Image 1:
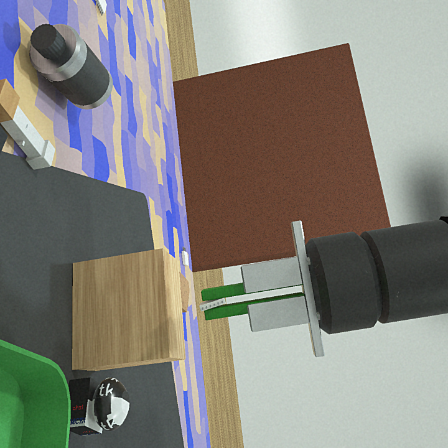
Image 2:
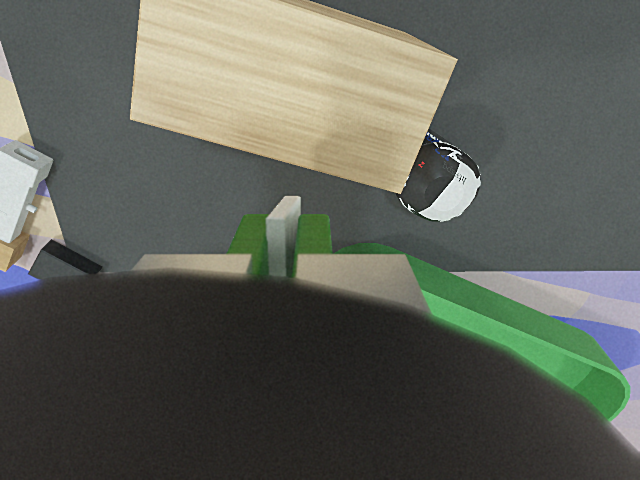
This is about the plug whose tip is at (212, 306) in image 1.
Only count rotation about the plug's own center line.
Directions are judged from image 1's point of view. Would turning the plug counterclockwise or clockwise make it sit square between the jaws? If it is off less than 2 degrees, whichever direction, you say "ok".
clockwise
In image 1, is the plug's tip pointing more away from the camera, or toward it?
toward
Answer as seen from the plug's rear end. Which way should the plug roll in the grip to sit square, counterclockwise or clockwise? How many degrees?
counterclockwise, 9 degrees
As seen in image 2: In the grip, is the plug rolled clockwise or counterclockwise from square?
clockwise
